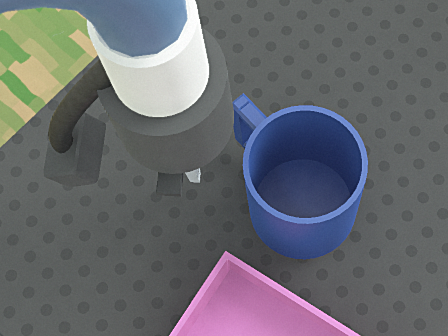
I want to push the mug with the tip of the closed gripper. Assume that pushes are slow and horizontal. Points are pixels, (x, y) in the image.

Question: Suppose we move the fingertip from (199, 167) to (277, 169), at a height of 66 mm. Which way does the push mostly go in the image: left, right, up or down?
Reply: right

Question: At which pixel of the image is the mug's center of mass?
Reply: (297, 183)

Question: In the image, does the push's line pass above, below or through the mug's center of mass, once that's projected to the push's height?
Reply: Through it

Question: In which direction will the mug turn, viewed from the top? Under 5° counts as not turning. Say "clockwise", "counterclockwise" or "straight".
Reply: straight
